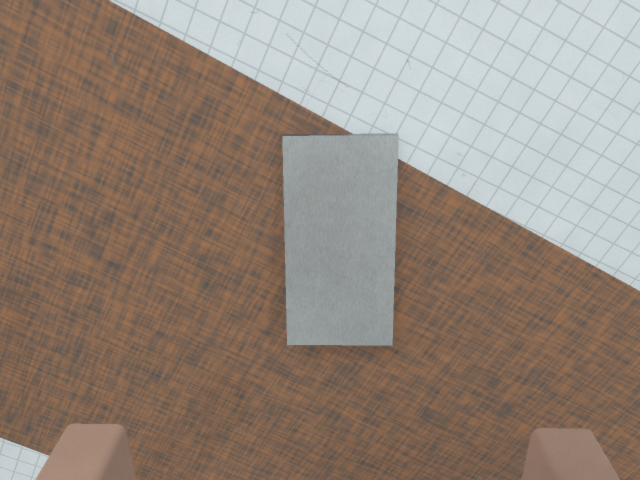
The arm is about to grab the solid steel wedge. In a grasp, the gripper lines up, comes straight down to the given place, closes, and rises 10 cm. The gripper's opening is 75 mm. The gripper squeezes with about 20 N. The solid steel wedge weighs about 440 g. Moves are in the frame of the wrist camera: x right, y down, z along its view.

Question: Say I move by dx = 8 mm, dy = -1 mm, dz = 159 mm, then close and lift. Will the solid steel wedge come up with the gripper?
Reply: Yes.
